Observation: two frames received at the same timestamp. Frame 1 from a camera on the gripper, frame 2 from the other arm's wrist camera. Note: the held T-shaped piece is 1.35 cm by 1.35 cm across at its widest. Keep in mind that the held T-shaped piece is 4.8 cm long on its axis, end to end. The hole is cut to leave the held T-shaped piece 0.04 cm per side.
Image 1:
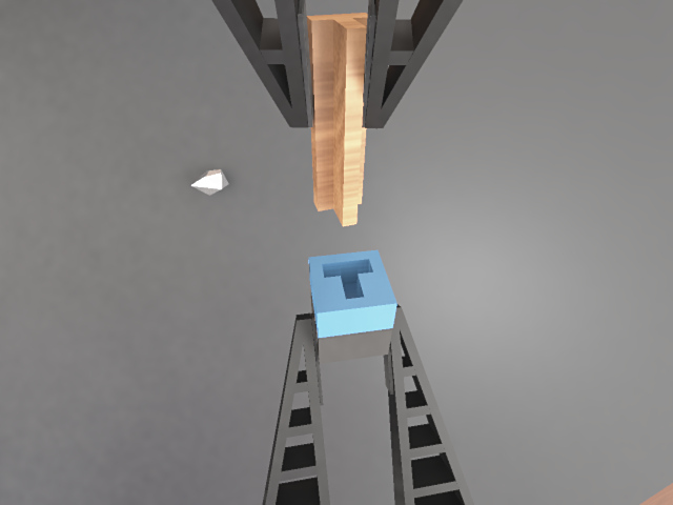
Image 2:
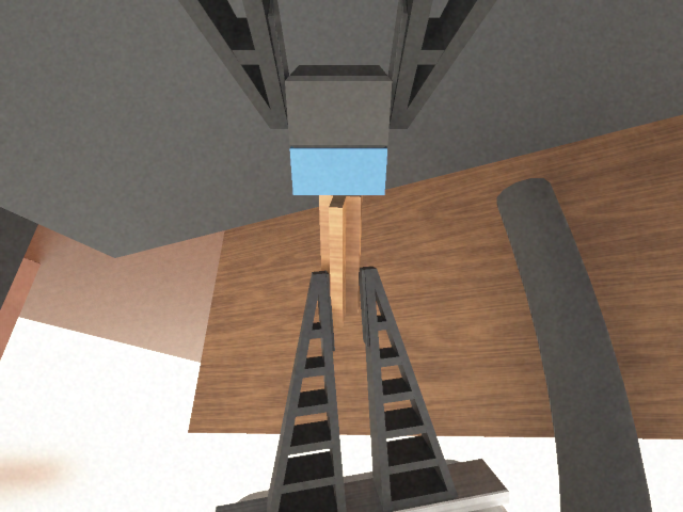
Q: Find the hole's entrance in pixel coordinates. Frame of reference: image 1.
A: [350, 278]
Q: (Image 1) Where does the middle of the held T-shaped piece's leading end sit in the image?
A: [342, 211]
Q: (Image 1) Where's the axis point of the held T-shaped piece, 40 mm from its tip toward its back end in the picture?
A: [345, 63]
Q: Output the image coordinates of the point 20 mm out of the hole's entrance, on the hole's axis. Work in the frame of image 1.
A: [352, 223]
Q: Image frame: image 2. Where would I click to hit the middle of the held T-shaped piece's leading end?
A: [338, 198]
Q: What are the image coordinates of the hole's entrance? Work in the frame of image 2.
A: [339, 178]
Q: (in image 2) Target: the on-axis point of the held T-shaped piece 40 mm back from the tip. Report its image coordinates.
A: [339, 299]
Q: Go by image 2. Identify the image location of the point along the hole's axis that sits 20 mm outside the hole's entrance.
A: [339, 245]
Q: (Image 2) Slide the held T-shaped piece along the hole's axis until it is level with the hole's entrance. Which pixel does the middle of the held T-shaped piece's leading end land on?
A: [338, 159]
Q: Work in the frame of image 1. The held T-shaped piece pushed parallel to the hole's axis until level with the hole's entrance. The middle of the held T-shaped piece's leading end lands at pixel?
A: [341, 243]
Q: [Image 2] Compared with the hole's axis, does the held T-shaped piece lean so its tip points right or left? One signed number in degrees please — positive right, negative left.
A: 0
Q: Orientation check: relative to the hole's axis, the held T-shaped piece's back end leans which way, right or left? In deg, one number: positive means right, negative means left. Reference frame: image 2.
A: 0
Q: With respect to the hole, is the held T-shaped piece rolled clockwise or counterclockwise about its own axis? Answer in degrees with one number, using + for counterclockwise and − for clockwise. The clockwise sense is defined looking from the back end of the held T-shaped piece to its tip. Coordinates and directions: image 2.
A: 8
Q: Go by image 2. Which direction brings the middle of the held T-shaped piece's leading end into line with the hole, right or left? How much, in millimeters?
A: Right, 0.1 mm
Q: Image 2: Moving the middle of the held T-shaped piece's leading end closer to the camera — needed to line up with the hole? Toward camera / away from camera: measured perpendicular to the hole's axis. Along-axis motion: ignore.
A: Yes
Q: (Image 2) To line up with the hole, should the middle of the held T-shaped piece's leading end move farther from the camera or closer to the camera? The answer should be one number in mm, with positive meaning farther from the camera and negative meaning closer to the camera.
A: -15.6
